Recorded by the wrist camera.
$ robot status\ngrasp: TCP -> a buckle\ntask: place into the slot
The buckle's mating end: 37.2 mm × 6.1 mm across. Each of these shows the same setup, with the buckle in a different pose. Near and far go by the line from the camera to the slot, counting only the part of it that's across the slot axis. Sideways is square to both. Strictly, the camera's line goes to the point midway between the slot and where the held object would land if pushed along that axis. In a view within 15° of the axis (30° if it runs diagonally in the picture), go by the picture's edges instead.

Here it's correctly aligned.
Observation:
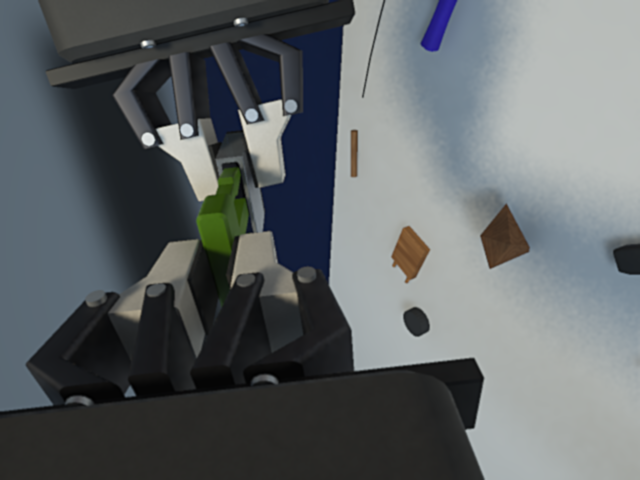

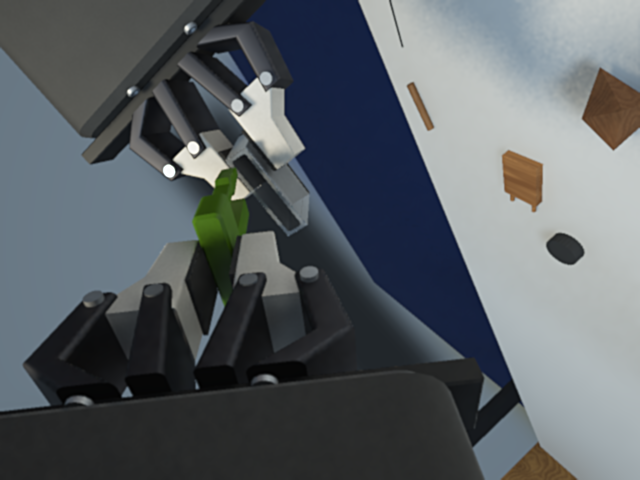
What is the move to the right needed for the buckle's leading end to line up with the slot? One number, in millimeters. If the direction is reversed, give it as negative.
+9.2
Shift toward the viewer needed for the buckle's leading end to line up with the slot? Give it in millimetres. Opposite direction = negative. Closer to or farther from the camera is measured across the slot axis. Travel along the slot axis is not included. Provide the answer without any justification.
+7.1
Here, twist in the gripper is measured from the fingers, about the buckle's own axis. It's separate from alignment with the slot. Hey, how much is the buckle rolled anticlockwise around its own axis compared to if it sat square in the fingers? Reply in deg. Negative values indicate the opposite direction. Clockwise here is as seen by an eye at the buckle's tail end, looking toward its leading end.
+4.0
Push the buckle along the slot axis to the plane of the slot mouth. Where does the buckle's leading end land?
[241, 202]

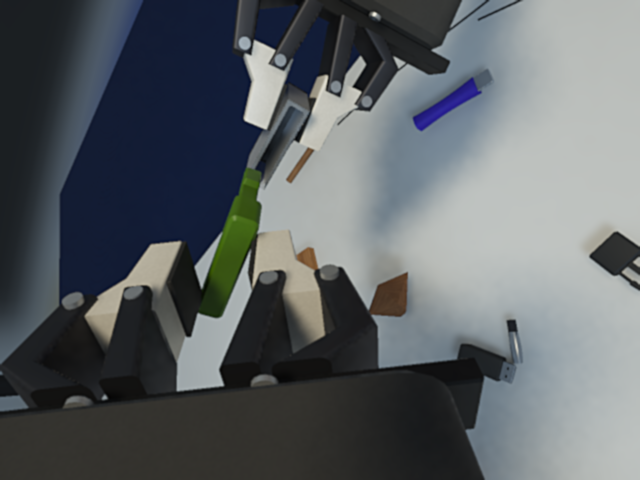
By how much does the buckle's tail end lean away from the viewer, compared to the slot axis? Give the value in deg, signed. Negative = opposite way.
+0.8
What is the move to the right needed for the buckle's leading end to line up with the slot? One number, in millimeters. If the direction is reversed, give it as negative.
+10.5
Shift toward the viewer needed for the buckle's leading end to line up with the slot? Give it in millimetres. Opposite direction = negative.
+18.1
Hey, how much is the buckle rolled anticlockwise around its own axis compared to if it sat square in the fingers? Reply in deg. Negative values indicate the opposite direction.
-28.9
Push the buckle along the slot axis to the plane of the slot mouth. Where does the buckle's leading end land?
[246, 180]

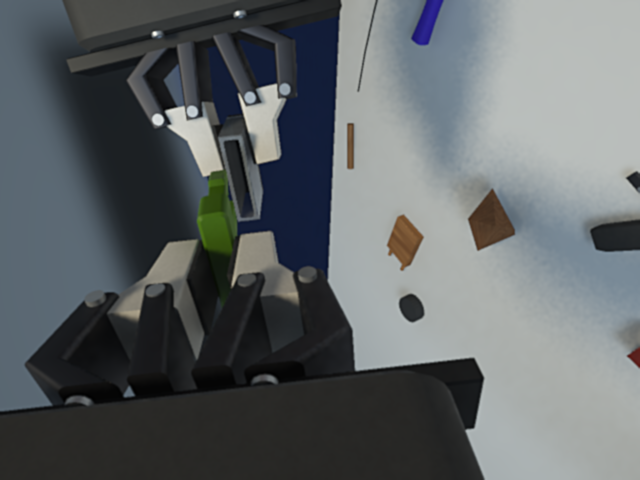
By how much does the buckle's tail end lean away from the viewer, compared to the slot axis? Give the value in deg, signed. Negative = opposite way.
-3.3
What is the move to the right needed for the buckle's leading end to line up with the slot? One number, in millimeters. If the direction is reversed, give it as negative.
+2.1
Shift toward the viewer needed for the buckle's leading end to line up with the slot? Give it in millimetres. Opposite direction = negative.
+2.7
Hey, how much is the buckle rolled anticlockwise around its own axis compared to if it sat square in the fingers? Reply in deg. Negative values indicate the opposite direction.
0.0
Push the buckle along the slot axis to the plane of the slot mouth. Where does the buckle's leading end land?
[233, 184]

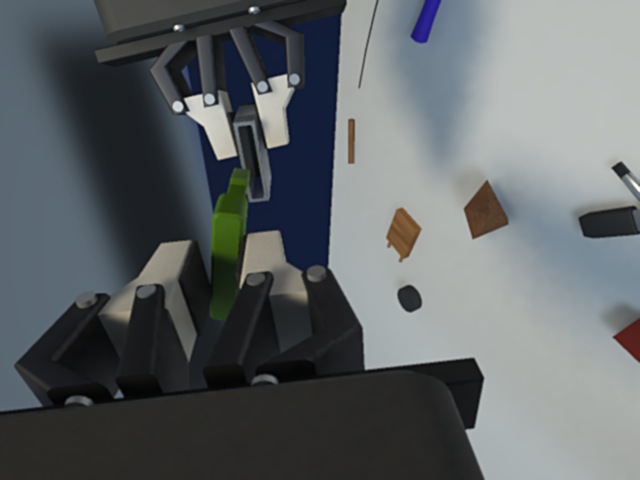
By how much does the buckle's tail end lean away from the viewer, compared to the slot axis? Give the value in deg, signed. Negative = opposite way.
-0.5
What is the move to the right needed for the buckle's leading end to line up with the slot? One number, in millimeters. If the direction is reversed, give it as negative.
+1.3
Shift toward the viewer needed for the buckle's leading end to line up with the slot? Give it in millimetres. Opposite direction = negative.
+2.4
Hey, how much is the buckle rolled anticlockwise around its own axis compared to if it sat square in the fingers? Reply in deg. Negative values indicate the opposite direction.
-14.2
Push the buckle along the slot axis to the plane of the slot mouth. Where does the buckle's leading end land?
[248, 167]

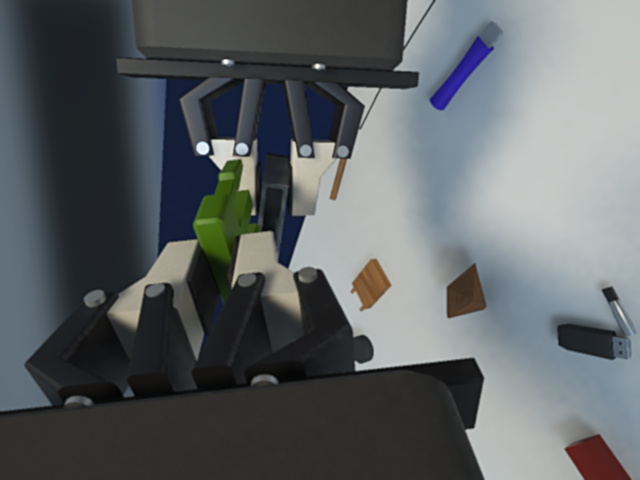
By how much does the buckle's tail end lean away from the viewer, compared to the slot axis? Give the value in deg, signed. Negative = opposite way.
+6.4
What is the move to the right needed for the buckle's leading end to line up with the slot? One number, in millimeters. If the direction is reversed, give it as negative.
+12.2
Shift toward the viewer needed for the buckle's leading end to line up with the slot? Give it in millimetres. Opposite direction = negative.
-13.8
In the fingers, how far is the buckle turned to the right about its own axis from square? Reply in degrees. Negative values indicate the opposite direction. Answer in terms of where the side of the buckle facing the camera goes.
-1.9
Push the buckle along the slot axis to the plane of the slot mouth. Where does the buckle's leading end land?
[244, 195]

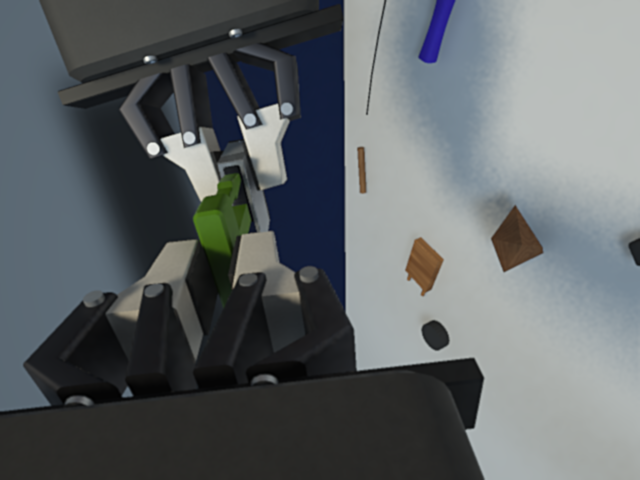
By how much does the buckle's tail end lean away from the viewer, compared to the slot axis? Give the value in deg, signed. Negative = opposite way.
0.0
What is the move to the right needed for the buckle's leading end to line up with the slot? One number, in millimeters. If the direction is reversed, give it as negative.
0.0
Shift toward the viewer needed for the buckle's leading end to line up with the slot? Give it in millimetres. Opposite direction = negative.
-0.1
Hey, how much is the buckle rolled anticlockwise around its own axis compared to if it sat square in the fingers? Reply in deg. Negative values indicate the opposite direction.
+3.5
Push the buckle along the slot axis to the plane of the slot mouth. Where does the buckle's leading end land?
[242, 209]
